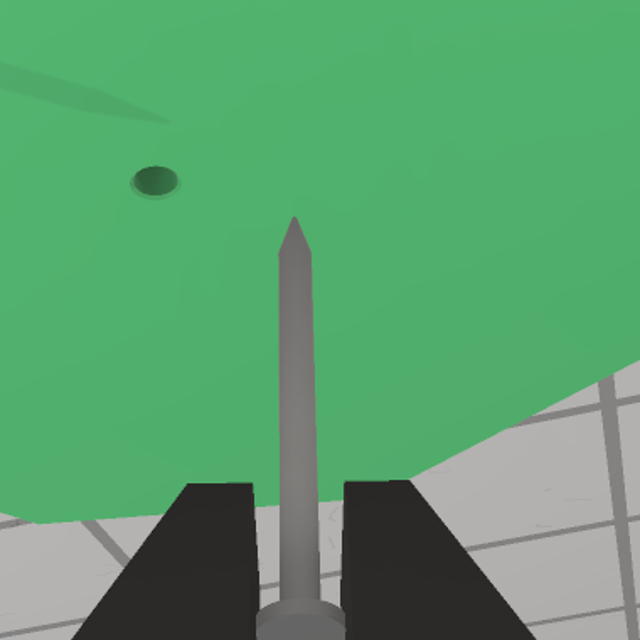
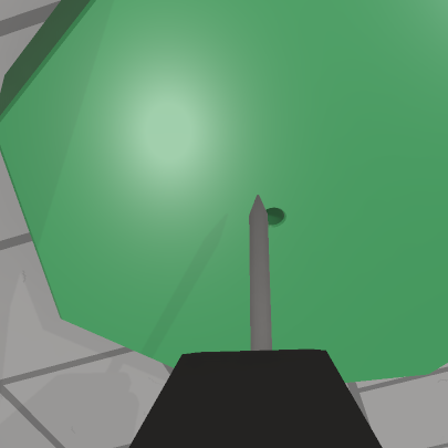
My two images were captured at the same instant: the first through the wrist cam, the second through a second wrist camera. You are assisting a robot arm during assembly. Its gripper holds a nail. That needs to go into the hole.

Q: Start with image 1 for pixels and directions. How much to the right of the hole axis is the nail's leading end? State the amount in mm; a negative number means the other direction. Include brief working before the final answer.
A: Tip at (294, 218), hole at (155, 183)
Gap along the axis ≈ 6.6 mm
Pushed straight in, it lands at (287, 152)
Its miss has a component of 133.1 px right
Scale that way ≈ 12.74 px/mm
Offset = 133.1 / 12.74 = 10.4 mm
Answer: 10.4

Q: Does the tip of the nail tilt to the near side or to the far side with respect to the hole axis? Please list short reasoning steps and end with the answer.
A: Tip at (294, 218)
30 mm back along its center line: (300, 573)
If it were straight, that would be at (335, 591)
The difference has a component of 17.4 px to the near side
At about 6.62 px/mm, that's 17.4 / 6.62 = 2.6 mm
Its rear end leans asin(2.6 / 30) = 5° that way, so its tip points to the far side
Answer: Far side

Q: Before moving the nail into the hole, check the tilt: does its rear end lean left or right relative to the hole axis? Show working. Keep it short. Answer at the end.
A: Tip at (294, 218)
30 mm back along its center line: (300, 573)
If it were straight, that would be at (335, 591)
The difference has a component of 35.9 px left
At about 16.27 px/mm, that's 35.9 / 16.27 = 2.2 mm
Its rear end leans asin(2.2 / 30) = 4° that way, so its tip points right
Answer: Left
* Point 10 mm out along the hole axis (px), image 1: (159, 284)
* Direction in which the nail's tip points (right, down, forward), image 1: [-0.01, -0.77, 0.63]
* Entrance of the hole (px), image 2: (272, 217)
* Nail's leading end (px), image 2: (257, 195)
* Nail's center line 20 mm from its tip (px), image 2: (260, 318)
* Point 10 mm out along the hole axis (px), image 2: (281, 265)
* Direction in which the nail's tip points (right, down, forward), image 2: [-0.01, -0.77, 0.63]
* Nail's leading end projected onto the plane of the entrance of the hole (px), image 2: (253, 164)

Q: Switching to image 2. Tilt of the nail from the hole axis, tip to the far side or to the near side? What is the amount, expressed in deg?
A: Near side, 4 degrees
